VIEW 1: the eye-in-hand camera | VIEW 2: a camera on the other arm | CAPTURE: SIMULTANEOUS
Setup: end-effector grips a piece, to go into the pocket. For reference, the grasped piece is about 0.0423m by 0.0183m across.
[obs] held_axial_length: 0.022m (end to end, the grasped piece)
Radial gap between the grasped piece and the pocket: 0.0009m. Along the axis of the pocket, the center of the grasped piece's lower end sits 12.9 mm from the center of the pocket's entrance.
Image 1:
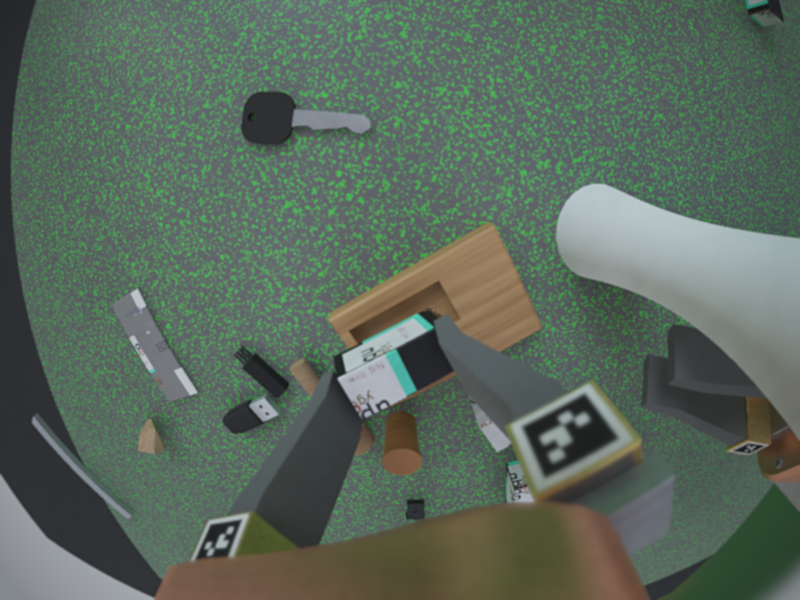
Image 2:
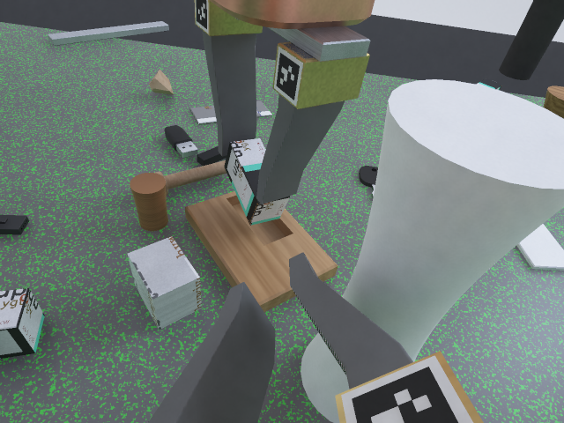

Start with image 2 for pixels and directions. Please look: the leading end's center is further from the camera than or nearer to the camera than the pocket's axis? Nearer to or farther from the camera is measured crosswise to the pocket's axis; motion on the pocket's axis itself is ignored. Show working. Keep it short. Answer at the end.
Image 2: leading end at (251,192), pocket at (258,215)
Image 1: leading end at (391,351), pocket at (404,325)
Let g be the gap along the axis, d the offset away from image 2's camera, and s the offset to the right in image 2
s ≈ -5.8 mm
In image 2 it looks 12.8 mm out along the axis: 0.73 g + 0.69 d + 0.01 s = 12.8
In image 1 it looks -5.8 mm across the axis (right is positive): -0.99 d + 0.13 s = -5.8
Solving: g = 12.8 mm, d = 5.1 mm
Answer: Further

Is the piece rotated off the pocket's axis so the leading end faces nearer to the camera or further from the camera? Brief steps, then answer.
If it were straight, the piece would be seen about 50° from end-on
It's seen about 39° from end-on
Its back end leans 50 - 39 = 11° nearer to the camera, so its leading end points further from the camera
Answer: Further

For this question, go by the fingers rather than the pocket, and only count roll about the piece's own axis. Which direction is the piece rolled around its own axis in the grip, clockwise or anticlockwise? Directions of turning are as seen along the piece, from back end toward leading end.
Clockwise

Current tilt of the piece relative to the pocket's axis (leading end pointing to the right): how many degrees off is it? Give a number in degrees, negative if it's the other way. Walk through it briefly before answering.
Leading end at (251,192)
20 mm back along its center line: (258,170)
If it were straight, that would be at (253,164)
The difference has a component of 5.9 px to the right
At about 1.85 px/mm, that's 5.9 / 1.85 = 3.2 mm
Its back end leans asin(3.2 / 20) = 9° that way, so its leading end points to the left
Answer: -9

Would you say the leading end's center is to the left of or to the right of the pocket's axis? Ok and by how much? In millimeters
5.8 mm left

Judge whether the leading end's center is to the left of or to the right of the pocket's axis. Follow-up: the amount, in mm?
5.8 mm left

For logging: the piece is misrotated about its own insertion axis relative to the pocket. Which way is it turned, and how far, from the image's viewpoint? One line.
clockwise 7 degrees

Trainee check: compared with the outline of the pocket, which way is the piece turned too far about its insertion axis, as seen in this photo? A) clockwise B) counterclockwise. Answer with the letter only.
A

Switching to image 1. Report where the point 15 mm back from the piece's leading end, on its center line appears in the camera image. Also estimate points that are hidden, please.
(400,365)

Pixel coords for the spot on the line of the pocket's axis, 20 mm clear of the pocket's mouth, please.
(405,347)

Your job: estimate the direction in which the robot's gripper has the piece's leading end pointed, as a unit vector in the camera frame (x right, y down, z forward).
[-0.22, -0.17, 0.96]

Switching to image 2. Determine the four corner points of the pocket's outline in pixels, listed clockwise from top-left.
(226,198), (254,189), (293,233), (264,245)

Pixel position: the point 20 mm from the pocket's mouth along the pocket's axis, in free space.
(261,189)

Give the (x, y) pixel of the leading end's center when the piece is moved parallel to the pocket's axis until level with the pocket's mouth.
(249,208)

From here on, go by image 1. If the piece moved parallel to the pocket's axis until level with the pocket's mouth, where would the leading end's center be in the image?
(391,336)
